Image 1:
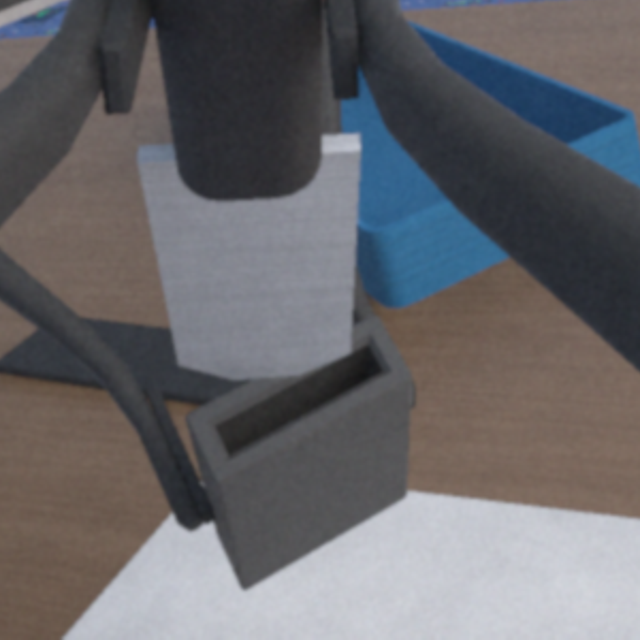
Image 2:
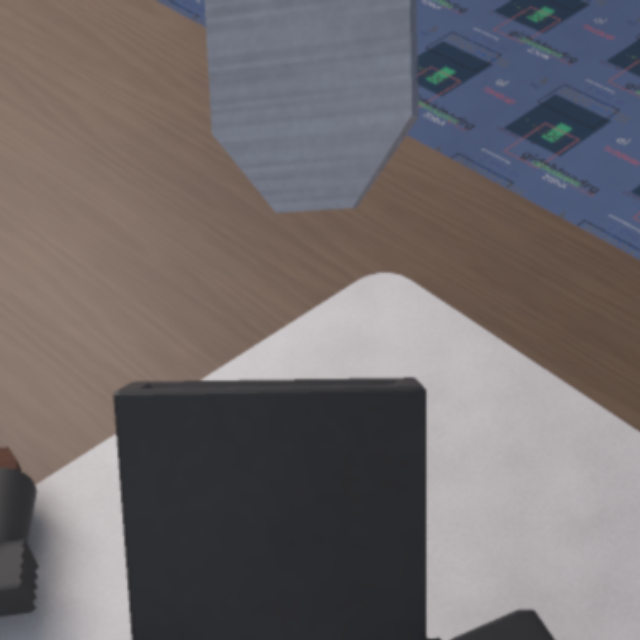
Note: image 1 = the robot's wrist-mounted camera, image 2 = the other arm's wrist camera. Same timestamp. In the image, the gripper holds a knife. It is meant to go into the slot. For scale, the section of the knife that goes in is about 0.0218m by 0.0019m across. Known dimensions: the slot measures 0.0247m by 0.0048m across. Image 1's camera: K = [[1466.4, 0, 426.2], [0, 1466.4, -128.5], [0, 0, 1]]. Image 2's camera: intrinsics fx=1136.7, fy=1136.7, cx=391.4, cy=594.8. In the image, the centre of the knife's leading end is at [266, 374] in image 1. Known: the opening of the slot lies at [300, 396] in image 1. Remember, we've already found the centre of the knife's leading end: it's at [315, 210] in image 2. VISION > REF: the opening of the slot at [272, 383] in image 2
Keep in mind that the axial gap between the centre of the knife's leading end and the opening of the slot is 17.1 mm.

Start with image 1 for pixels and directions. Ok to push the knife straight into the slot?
Not yet. Tilt the knife's tail end 2° to the far side, pivoting on its leading end. Roll it 24° counterclockwise, as seen from its tail end. Shift the knife 4 mm right and 3 mm to the far side. Then guide it straight in.

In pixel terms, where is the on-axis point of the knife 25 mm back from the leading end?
[261, 299]

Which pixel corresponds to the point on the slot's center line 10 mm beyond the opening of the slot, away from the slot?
[297, 368]

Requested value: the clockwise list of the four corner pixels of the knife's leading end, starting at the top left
[233, 372], [298, 368], [299, 375], [233, 380]

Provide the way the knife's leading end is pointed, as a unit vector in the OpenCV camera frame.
[-0.06, 0.62, 0.78]

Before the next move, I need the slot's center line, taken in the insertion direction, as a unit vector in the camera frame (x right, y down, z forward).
[-0.03, 0.65, 0.76]

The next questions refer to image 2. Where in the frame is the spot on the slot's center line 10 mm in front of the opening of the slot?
[269, 283]

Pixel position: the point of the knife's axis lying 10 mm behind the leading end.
[311, 104]

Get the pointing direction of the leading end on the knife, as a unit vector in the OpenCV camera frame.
[0.02, 0.97, 0.22]

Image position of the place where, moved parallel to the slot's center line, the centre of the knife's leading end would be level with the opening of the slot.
[320, 381]

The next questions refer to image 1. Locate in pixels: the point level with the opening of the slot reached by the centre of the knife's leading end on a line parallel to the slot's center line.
[273, 421]
